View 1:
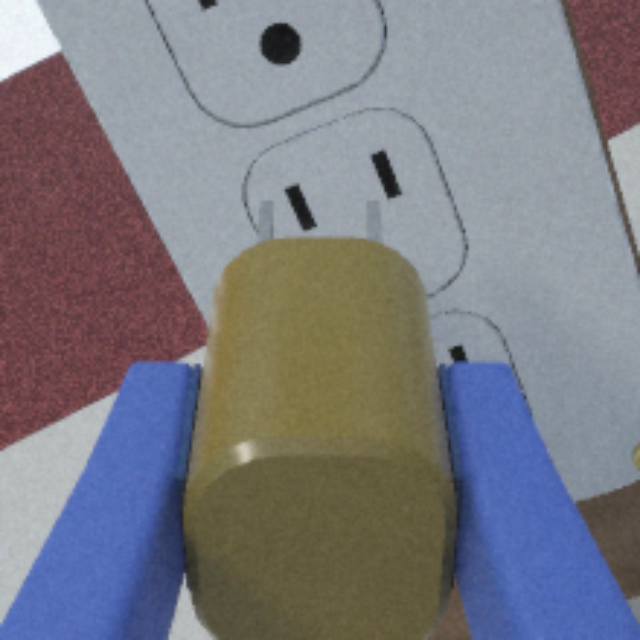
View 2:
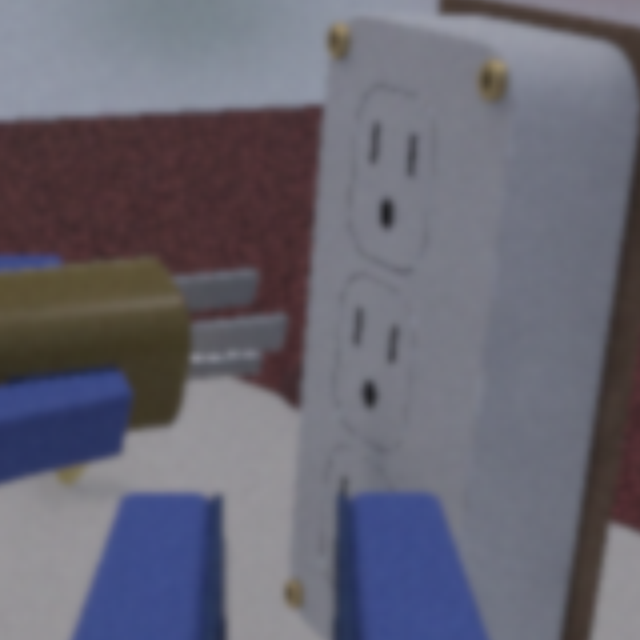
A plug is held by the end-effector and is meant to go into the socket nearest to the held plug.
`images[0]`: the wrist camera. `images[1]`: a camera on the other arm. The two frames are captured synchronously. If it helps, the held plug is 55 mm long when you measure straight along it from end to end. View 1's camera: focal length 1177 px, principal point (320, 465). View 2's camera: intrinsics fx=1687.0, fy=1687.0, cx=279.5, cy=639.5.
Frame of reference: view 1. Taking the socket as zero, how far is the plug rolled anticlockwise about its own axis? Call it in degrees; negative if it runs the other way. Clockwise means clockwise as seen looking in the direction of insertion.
-23
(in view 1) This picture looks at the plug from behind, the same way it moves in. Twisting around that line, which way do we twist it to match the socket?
Counterclockwise.
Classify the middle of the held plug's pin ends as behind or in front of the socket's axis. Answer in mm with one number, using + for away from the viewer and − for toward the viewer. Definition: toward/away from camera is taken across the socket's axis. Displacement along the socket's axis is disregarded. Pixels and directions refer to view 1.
-4.5
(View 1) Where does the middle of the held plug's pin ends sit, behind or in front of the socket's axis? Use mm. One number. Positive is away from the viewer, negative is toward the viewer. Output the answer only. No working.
-4.5
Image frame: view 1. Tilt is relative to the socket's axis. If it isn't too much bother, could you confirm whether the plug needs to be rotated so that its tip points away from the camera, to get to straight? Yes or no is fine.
Yes
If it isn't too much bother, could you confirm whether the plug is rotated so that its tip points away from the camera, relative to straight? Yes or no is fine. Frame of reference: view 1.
No
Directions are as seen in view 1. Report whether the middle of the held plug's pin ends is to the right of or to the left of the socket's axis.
left
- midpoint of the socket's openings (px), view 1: (356, 223)
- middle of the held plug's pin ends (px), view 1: (319, 260)
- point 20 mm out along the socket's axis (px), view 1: (359, 289)
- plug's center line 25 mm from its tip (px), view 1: (319, 374)
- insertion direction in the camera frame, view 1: [0.01, -0.58, 0.81]
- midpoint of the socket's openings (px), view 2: (372, 363)
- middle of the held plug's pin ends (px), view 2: (264, 332)
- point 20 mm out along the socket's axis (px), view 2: (273, 369)
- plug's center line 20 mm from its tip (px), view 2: (157, 344)
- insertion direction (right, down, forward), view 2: [0.89, -0.13, 0.43]
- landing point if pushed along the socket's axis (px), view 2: (368, 326)
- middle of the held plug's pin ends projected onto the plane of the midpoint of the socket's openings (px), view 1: (321, 193)
